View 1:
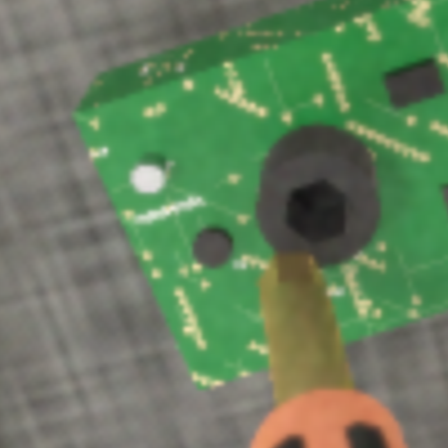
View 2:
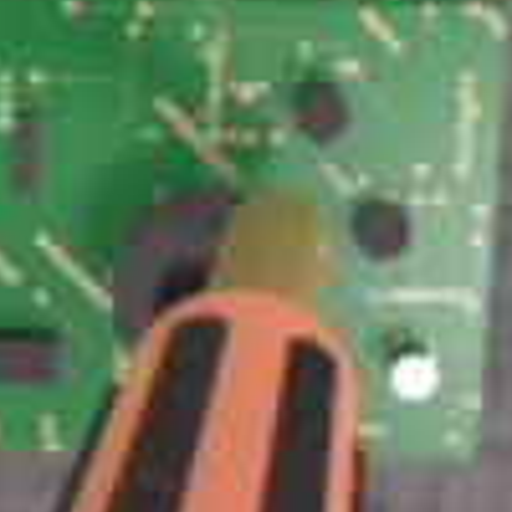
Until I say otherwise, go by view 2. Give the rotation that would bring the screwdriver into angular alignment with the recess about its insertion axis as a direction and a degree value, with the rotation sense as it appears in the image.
anticlockwise 18 deg
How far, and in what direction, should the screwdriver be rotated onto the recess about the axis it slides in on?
18 degrees counterclockwise
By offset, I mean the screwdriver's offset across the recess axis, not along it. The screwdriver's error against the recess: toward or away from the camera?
Toward
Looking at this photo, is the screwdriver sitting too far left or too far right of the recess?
It's sitting too far right.
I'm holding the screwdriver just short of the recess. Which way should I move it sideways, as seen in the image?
Left.
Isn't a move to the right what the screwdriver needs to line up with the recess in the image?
No
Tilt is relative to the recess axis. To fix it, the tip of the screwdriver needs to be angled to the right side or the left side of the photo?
It needs to be angled to the left side.
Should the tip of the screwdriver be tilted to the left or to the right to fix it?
The tip should be tilted to the left.
